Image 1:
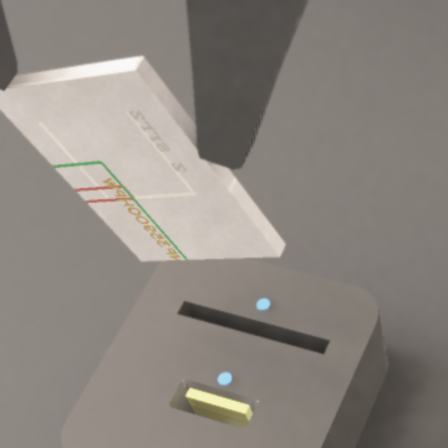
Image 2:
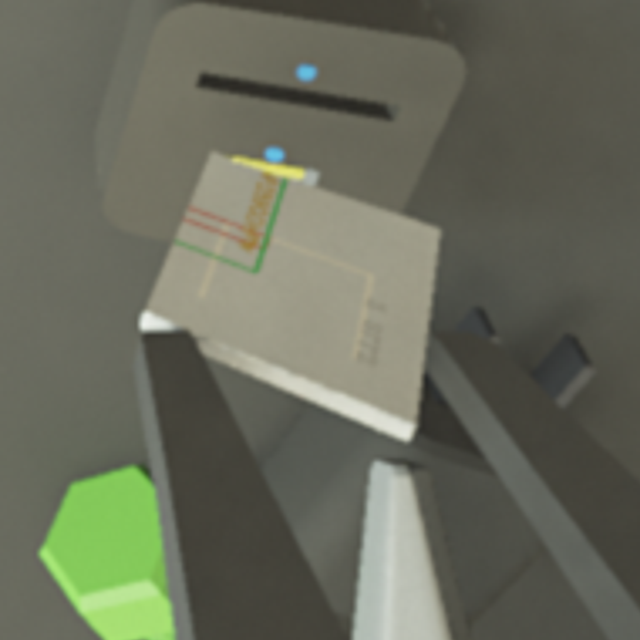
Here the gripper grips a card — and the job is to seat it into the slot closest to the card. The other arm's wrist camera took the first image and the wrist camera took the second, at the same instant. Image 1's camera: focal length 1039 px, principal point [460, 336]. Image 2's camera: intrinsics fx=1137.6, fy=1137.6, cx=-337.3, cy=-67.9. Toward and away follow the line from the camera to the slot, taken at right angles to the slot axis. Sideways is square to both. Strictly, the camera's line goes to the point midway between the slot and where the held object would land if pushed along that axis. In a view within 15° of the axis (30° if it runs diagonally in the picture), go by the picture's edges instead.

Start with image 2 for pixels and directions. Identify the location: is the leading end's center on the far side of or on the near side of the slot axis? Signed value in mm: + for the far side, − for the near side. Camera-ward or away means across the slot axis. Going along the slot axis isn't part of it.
0.0
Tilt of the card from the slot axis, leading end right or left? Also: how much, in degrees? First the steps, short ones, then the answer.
Leading end at [318, 194]
30 mm back along its center line: [273, 361]
If it were straight, that would be at [395, 401]
The difference has a component of 102.5 px left
At about 11.4 px/mm, that's 102.5 / 11.4 = 9.0 mm
Its back end leans asin(9.0 / 30) = 17° that way, so its leading end points right
Answer: right, 17 degrees
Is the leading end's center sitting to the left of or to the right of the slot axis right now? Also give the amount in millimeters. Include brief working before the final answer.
Leading end at [318, 194], slot at [296, 96]
Gap along the axis ≈ 19.1 mm
Pushed straight in, it lands at [283, 100]
Its miss has a component of 13.7 px left
Scale that way ≈ 8.41 px/mm
Offset = 13.7 / 8.41 = 1.6 mm
Answer: left, 1.6 mm
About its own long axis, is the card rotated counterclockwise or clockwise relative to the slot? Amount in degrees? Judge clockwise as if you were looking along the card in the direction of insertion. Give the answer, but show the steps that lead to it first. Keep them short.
Across its leading end, its midline runs from [210, 157] to [437, 235]
Matched to the slot, that would run from [211, 154] to [435, 239]
So it's rolled about 3° counterclockwise
Answer: counterclockwise, 3 degrees
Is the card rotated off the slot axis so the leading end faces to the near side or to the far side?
far side
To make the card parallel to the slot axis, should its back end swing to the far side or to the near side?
far side
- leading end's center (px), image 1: [211, 254]
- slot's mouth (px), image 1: [252, 327]
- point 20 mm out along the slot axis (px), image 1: [222, 247]
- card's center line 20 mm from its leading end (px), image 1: [123, 149]
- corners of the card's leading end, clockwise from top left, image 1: [148, 250], [286, 245], [280, 257], [142, 262]
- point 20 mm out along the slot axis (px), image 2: [335, 196]
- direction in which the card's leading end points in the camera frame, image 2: [0.57, -0.38, 0.73]
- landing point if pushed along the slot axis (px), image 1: [242, 329]
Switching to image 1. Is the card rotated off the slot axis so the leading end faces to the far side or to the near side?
near side
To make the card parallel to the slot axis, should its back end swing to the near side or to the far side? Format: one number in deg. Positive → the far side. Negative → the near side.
-14
